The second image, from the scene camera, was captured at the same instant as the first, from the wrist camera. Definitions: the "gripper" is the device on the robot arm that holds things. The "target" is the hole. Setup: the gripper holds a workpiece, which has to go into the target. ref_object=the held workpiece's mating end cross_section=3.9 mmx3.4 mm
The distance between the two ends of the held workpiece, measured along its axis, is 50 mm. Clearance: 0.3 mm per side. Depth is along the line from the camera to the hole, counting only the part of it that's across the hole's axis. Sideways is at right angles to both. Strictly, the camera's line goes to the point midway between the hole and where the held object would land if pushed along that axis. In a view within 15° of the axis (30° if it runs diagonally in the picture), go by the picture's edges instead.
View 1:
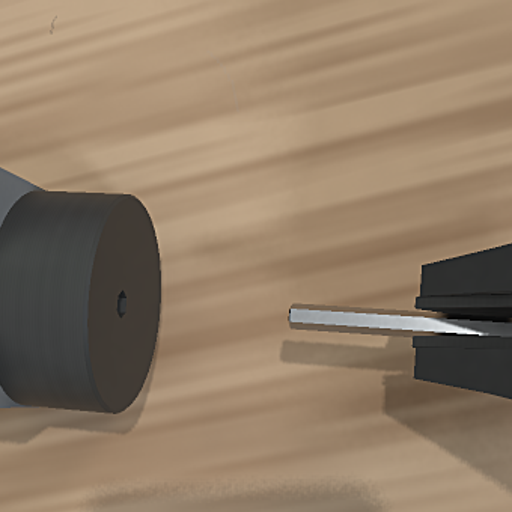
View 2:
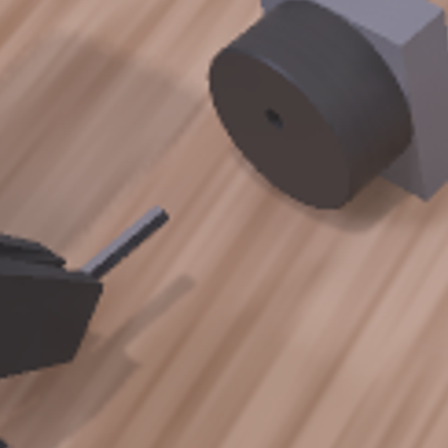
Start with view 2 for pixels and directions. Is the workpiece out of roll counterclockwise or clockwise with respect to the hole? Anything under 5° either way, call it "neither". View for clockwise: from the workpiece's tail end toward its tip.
neither
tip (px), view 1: (290, 316)
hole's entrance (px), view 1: (121, 304)
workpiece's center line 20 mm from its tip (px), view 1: (425, 325)
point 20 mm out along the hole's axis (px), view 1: (246, 312)
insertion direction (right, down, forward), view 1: [-0.97, -0.07, 0.22]
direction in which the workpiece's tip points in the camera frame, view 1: [-0.97, -0.07, 0.22]
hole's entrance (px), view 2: (274, 119)
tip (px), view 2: (162, 213)
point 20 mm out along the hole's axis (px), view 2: (191, 189)
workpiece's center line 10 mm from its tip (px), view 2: (118, 250)
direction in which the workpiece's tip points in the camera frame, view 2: [0.59, -0.51, 0.62]
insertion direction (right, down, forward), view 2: [0.59, -0.51, 0.62]
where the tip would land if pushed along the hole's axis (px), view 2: (274, 119)
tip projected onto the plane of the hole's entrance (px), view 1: (121, 304)
